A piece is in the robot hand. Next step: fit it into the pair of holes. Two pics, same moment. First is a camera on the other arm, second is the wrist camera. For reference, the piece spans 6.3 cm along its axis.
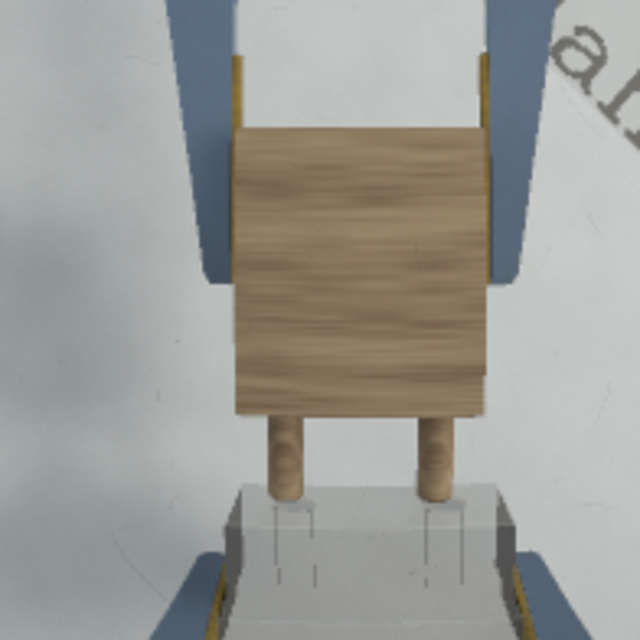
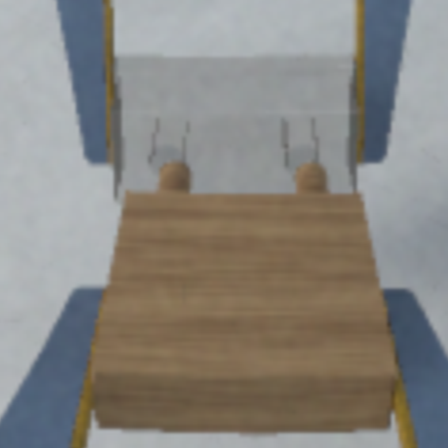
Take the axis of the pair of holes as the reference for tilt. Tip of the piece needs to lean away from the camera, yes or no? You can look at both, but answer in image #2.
Yes
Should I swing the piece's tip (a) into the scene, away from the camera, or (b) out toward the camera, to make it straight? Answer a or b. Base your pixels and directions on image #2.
a
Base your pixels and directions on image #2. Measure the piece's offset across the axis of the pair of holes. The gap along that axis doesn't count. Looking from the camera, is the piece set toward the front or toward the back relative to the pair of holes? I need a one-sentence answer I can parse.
It is set toward the back.
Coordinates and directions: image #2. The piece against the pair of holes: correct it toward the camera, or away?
toward the camera
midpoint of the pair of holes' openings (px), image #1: (370, 505)
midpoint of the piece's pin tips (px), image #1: (360, 499)
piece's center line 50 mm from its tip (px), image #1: (360, 209)
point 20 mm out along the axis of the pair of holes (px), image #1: (370, 393)
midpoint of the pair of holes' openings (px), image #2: (234, 162)
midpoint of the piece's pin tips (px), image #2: (243, 174)
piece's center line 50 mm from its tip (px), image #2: (243, 346)
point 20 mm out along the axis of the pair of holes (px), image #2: (233, 218)
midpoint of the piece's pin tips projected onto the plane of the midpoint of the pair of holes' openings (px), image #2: (243, 173)
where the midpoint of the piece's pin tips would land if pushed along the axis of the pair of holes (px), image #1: (360, 500)
